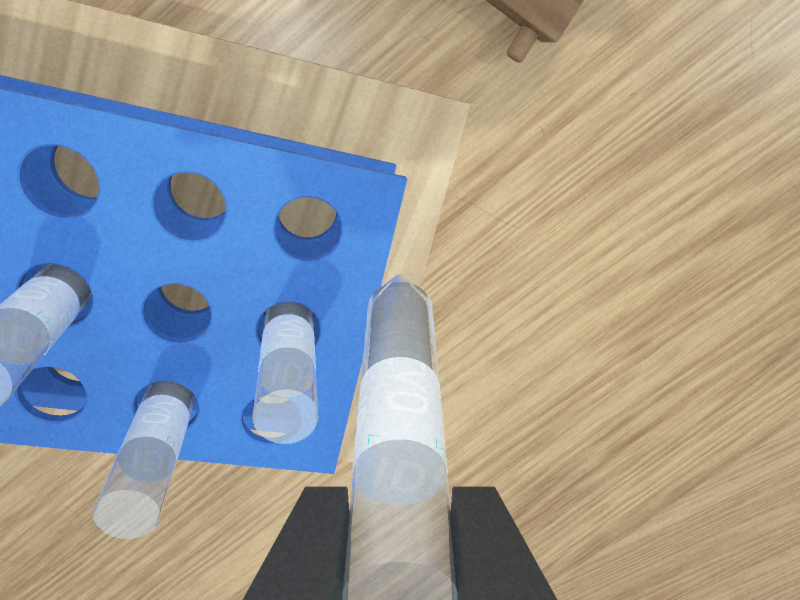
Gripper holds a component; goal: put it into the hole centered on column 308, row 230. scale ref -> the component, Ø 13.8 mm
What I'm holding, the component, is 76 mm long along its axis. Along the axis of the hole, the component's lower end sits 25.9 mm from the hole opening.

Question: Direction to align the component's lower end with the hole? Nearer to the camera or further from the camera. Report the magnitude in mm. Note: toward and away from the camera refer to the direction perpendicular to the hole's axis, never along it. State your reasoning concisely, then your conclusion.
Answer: Tip at [400, 280], hole at [308, 230]
Gap along the axis ≈ 25.9 mm
Pushed straight in, it lands at [384, 246]
Its miss has a component of 34.0 px further from the camera
Scale that way ≈ 3.61 px/mm
Offset = 34.0 / 3.61 = 9.4 mm
So: nearer, 9.4 mm
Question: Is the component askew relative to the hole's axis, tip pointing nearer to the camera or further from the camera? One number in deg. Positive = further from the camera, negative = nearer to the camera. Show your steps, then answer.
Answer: Tip at [400, 280]
50 mm back along its center line: [400, 438]
If it were straight, that would be at [451, 398]
The difference has a component of 28.9 px further from the camera
At about 5.3 px/mm, that's 28.9 / 5.3 = 5.5 mm
Its back end leans asin(5.5 / 50) = 6° that way, so its tip points nearer to the camera
So: -6
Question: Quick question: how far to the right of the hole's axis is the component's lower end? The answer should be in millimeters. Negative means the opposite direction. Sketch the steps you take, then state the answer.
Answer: Tip at [400, 280], hole at [308, 230]
Gap along the axis ≈ 25.9 mm
Pushed straight in, it lands at [384, 246]
Its miss has a component of 70.3 px to the right
Scale that way ≈ 3.76 px/mm
Offset = 70.3 / 3.76 = 18.7 mm
So: 18.7
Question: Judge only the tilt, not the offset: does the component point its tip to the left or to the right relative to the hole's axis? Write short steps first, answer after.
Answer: Tip at [400, 280]
50 mm back along its center line: [400, 438]
If it were straight, that would be at [451, 398]
The difference has a component of 58.1 px to the left
At about 6.43 px/mm, that's 58.1 / 6.43 = 9.0 mm
Its back end leans asin(9.0 / 50) = 10° that way, so its tip points to the right
So: right
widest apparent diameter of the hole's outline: 67 px
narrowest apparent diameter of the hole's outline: 63 px
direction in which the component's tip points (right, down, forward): [0.00, -0.52, 0.85]
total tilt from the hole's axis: 12°
